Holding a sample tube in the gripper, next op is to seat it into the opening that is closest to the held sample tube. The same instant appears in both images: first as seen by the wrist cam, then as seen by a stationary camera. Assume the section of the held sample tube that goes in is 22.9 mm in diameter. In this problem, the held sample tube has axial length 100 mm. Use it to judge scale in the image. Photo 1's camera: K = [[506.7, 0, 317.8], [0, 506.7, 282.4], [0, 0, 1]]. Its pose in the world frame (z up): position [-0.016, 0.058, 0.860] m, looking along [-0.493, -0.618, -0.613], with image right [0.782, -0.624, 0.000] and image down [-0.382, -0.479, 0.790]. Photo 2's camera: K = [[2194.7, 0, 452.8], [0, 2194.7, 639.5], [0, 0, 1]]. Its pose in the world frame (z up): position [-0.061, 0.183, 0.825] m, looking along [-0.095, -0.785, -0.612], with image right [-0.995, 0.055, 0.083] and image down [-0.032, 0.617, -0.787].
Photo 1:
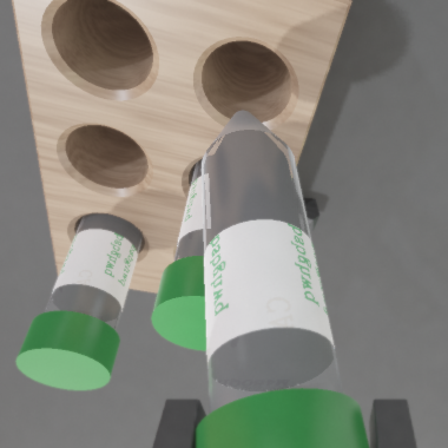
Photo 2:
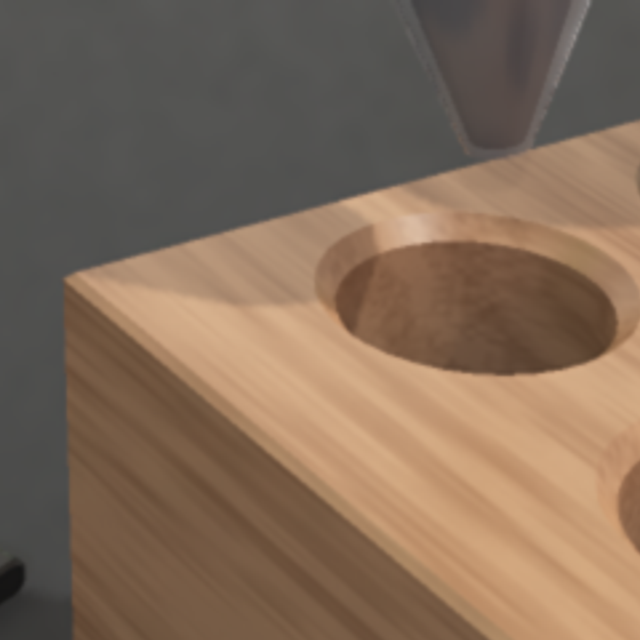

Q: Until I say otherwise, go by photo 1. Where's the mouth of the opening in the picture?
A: [246, 89]
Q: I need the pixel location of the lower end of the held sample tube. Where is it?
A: [243, 119]
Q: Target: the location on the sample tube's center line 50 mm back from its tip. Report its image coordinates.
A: [260, 260]
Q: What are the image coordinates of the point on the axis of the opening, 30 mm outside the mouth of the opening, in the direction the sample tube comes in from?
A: [235, 156]
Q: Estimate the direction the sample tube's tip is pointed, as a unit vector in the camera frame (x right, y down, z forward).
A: [-0.16, -0.78, 0.60]
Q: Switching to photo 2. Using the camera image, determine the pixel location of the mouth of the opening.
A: [479, 289]
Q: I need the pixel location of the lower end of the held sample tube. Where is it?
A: [497, 148]
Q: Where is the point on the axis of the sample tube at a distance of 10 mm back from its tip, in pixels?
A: [493, 34]
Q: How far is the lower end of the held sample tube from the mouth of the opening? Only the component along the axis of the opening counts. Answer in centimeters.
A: 1.33 cm
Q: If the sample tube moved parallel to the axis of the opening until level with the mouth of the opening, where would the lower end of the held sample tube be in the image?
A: [483, 284]
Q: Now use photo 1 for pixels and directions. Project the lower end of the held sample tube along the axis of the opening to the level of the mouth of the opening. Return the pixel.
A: [247, 92]
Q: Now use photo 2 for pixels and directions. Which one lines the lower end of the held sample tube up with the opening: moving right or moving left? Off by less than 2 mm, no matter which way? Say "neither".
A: neither
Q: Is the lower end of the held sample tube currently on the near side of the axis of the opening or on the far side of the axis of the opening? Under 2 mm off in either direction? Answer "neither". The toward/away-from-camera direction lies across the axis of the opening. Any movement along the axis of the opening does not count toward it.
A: neither
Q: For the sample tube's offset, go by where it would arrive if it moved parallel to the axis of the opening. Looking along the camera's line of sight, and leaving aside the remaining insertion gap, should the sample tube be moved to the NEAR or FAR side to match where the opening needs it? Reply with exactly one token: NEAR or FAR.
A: NEAR
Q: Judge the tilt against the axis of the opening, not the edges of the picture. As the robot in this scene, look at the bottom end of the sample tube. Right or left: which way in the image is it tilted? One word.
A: right
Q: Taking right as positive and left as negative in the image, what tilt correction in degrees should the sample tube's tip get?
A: -8°
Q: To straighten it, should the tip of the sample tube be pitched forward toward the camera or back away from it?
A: The tip should be pitched back away from the camera.
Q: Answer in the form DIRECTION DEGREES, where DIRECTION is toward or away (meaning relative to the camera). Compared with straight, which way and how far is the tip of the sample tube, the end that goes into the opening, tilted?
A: toward 5
